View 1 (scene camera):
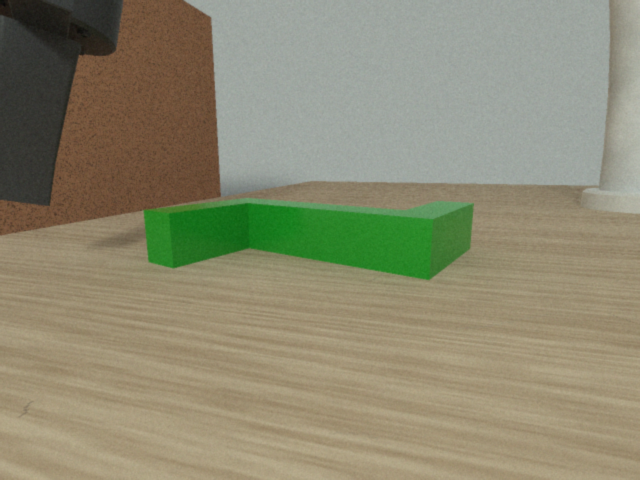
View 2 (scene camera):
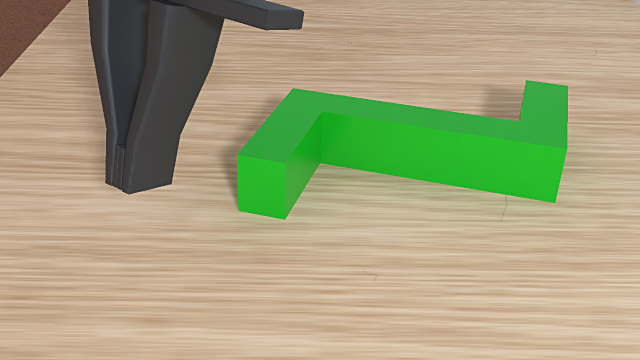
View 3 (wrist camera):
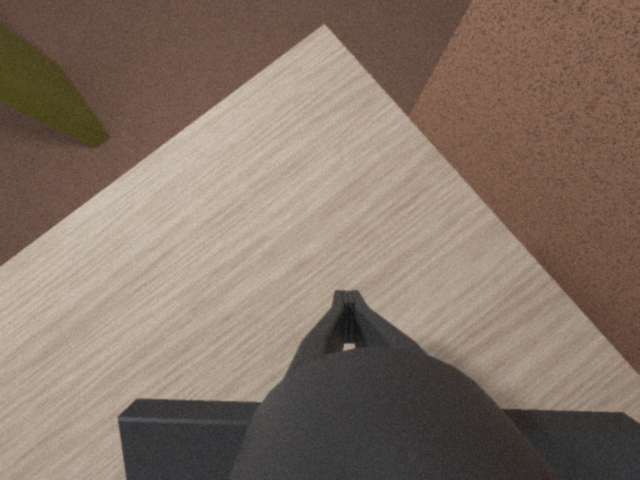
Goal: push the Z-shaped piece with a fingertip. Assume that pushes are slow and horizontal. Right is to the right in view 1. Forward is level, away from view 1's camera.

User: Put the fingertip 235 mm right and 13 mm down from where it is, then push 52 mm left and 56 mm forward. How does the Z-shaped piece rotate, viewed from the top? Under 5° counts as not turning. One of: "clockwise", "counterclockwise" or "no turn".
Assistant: counterclockwise
